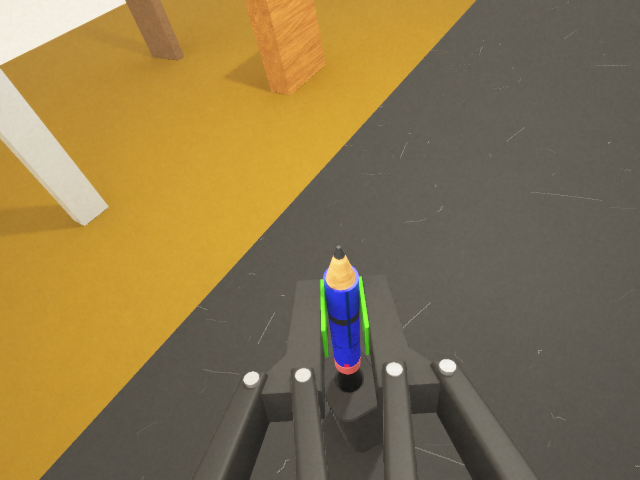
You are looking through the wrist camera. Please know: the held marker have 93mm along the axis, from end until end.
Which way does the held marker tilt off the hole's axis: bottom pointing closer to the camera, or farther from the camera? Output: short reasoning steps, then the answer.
Bottom at (347, 362)
50 mm back along its center line: (343, 313)
If it were straight, that would be at (331, 310)
The difference has a component of 5.8 px closer to the camera
At about 2.03 px/mm, that's 5.8 / 2.03 = 2.9 mm
Its tail end leans asin(2.9 / 50) = 3° that way, so its bottom points farther from the camera
So: Farther
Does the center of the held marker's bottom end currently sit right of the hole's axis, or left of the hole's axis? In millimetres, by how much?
1.7 mm right
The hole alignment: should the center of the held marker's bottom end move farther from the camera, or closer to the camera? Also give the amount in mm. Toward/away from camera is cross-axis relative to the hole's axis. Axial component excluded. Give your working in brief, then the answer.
Bottom at (347, 362), hole at (349, 378)
Gap along the axis ≈ 10.8 mm
Pushed straight in, it lands at (350, 371)
Its miss has a component of 6.4 px farther from the camera
Scale that way ≈ 1.82 px/mm
Offset = 6.4 / 1.82 = 3.5 mm
So: 3.5 mm closer
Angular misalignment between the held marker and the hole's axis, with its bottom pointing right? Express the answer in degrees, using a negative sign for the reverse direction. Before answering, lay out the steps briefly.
Bottom at (347, 362)
50 mm back along its center line: (343, 313)
If it were straight, that would be at (331, 310)
The difference has a component of 10.4 px right
At about 2.38 px/mm, that's 10.4 / 2.38 = 4.4 mm
Its tail end leans asin(4.4 / 50) = 5° that way, so its bottom points left
So: -5
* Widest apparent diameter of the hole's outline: 26 px
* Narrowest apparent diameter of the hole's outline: 25 px
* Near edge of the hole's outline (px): (353, 391)
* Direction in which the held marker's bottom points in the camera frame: [0.09, 0.65, 0.76]
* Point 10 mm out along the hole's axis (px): (346, 370)
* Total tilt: 6°
